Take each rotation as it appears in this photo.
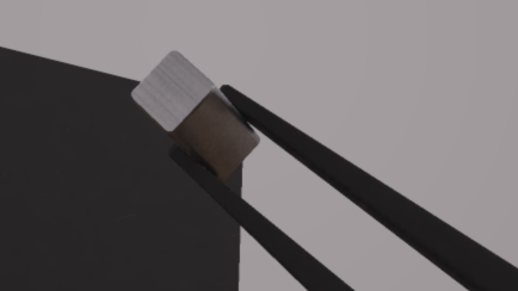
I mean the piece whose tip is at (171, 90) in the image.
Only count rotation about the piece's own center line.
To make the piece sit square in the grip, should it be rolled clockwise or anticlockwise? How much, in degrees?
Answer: anticlockwise, 4°
